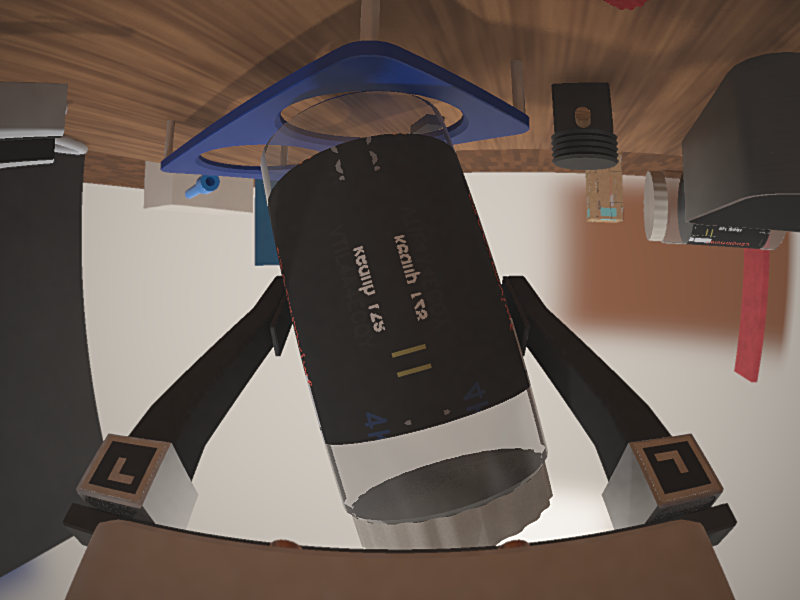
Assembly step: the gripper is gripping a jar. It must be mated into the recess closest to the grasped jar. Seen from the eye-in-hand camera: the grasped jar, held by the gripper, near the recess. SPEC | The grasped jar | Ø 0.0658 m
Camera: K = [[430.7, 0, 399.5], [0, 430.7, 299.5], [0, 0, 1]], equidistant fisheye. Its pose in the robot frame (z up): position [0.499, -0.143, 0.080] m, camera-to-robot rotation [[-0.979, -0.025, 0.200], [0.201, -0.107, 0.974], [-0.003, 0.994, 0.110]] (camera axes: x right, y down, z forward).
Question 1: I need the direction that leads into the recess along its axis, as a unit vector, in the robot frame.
[0.00, 0.00, -1.00]
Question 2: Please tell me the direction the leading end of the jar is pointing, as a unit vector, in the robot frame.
[0.32, 0.20, -0.93]
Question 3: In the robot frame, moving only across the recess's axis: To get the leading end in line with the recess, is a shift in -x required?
Yes
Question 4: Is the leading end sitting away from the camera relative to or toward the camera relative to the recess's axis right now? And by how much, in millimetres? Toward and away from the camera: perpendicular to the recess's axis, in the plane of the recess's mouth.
Toward, 13.1 mm
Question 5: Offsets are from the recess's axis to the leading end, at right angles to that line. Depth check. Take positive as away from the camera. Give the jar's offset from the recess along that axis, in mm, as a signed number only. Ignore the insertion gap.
-13.1
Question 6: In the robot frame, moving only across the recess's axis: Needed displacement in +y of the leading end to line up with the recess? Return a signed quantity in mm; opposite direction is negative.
14.5
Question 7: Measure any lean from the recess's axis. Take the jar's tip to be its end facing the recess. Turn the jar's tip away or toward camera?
toward
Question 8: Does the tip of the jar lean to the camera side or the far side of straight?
It leans to the far side, by 17°.
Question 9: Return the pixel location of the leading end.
(352, 145)
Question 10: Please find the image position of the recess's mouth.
(371, 125)
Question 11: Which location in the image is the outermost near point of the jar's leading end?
(343, 94)
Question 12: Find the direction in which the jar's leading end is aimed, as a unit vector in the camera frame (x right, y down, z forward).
[-0.27, -0.95, 0.15]
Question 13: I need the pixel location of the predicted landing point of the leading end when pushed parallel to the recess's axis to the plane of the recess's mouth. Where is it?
(353, 115)
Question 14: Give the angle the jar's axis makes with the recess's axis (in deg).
22 degrees
